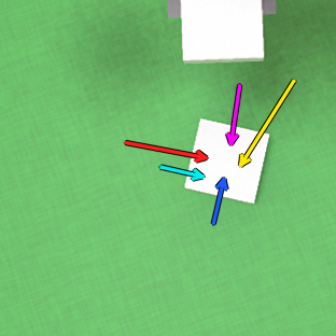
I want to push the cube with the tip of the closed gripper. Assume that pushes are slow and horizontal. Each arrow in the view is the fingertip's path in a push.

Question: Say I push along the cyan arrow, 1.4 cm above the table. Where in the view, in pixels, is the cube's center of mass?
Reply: [227, 163]

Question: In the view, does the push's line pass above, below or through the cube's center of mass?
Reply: Below it

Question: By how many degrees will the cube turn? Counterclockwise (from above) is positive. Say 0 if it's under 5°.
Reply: 15
